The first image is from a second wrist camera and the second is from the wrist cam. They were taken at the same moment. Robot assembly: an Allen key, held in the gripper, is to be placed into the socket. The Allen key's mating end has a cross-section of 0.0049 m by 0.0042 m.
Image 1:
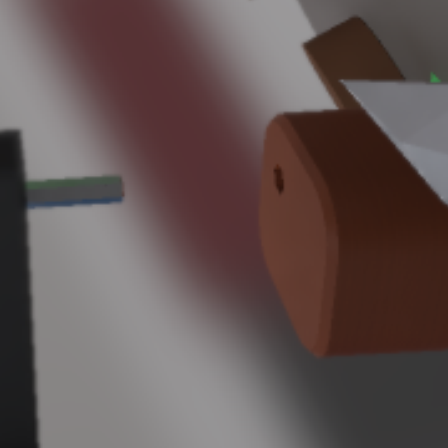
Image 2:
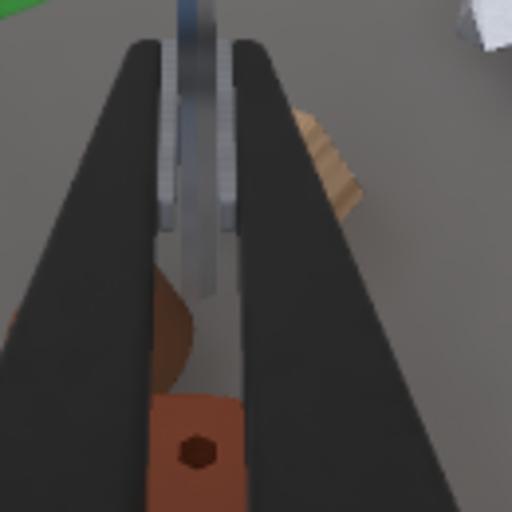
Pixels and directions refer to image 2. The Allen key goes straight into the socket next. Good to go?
Yes. It's lined up and straight, so guide it straight in.
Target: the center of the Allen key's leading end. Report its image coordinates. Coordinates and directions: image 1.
[122, 188]
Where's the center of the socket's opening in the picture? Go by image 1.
[278, 178]
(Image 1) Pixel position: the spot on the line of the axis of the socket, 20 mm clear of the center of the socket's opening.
[165, 185]
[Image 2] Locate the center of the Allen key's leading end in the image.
[198, 288]
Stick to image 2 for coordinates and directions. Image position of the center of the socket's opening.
[197, 452]
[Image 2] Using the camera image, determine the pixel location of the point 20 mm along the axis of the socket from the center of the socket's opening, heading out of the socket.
[197, 335]
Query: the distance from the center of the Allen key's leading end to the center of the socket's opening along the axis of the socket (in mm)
27.7 mm
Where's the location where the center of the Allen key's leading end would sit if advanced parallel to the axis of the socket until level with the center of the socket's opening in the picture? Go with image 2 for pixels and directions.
[198, 453]
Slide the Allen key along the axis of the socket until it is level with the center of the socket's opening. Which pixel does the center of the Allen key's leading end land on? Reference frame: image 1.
[279, 179]
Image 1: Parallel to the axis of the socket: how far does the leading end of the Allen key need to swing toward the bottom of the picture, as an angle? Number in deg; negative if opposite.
0
